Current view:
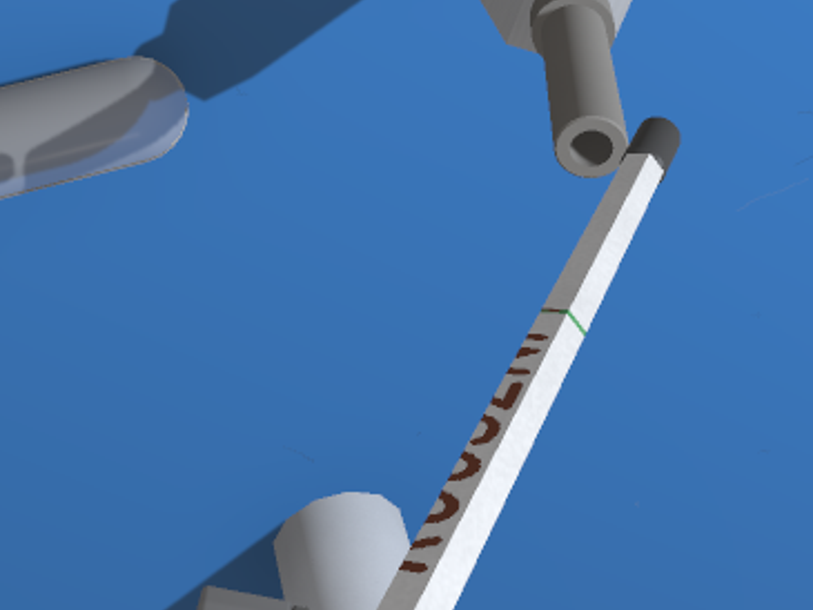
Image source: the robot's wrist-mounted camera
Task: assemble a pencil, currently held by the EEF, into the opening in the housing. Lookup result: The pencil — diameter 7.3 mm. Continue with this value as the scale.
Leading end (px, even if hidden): [660, 133]
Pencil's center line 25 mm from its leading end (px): [625, 202]
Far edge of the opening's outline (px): [595, 166]
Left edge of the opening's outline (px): [569, 152]
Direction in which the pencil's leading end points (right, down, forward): [0.42, -0.31, 0.85]
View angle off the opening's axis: 34 degrees
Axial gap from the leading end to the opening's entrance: 10 mm
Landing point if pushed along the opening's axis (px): [652, 101]
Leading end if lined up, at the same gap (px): [596, 182]
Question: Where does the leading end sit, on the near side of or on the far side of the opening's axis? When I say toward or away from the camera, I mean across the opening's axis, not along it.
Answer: Near side
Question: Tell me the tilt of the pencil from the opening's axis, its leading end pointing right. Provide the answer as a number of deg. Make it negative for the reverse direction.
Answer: 18
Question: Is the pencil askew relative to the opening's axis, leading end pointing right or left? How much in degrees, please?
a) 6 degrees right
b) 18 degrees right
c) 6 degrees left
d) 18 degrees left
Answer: b
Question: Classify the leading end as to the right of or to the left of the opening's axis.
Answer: Right
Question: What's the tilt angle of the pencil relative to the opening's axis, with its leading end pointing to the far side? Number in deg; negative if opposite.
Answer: 11
